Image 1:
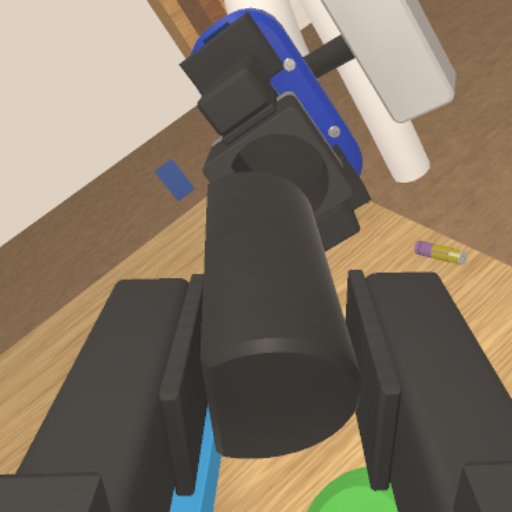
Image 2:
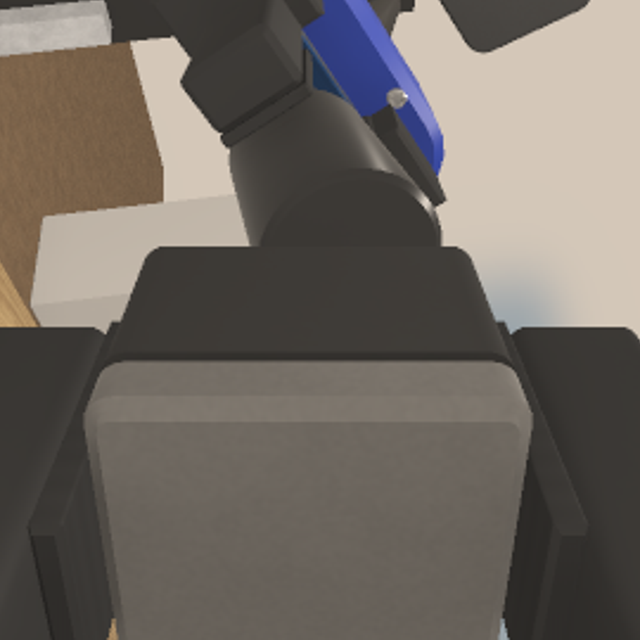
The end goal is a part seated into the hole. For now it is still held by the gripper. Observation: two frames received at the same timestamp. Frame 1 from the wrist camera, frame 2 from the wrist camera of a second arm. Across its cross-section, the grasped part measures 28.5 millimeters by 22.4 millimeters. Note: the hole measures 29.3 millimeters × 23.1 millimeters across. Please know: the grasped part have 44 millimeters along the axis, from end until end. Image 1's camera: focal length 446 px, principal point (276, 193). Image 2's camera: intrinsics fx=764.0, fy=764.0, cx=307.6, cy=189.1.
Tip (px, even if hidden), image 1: (249, 223)
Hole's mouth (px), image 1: (278, 182)
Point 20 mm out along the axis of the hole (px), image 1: (279, 213)
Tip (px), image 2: (353, 260)
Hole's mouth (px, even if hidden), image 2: (308, 378)
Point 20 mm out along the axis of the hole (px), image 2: (308, 281)
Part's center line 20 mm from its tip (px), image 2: (325, 204)
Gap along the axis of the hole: 0.032 m
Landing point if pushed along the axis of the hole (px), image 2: (369, 405)
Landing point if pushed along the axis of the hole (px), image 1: (254, 171)

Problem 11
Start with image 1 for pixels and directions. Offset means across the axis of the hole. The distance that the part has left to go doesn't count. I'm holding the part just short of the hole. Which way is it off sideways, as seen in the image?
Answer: Left.

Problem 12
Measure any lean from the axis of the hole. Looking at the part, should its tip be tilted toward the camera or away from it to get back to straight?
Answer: away

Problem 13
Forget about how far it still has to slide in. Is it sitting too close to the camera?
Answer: Yes

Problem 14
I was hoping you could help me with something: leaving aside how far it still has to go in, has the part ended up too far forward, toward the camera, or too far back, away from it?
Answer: forward

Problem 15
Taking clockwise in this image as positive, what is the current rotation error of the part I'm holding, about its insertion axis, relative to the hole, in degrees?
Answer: +33.7°
